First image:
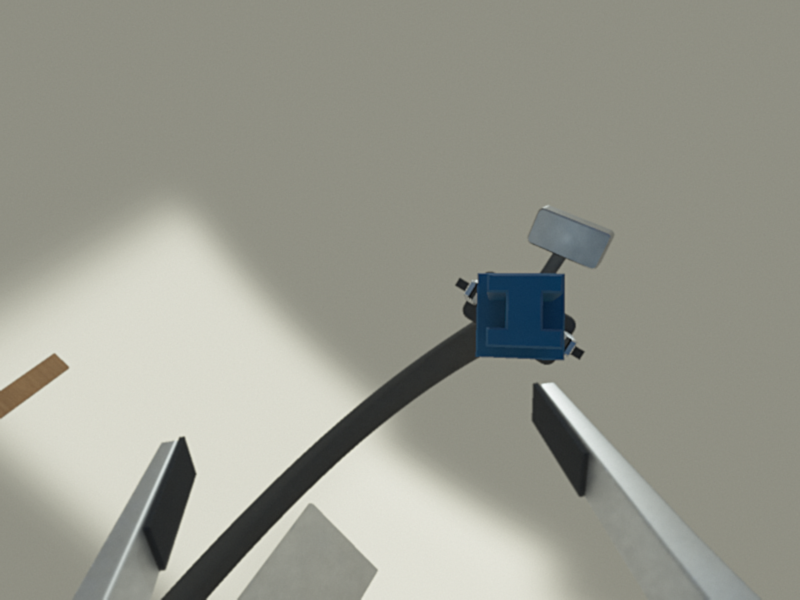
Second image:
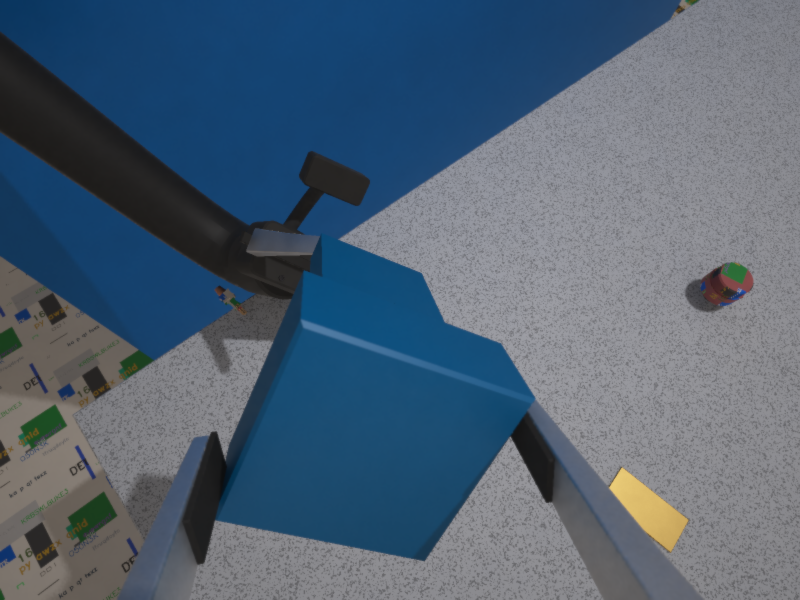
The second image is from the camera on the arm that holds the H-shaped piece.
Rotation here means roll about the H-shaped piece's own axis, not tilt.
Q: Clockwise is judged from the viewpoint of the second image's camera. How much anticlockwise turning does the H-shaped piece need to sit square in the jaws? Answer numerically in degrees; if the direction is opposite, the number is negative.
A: 30.1
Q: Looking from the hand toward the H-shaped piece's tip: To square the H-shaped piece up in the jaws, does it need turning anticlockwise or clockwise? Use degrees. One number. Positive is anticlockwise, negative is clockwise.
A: 30.1
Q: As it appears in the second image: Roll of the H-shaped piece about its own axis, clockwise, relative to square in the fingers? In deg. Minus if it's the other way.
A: 30.1
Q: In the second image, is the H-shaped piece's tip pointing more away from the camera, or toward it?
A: Away
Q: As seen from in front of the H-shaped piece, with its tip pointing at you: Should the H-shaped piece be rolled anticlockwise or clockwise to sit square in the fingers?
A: Clockwise
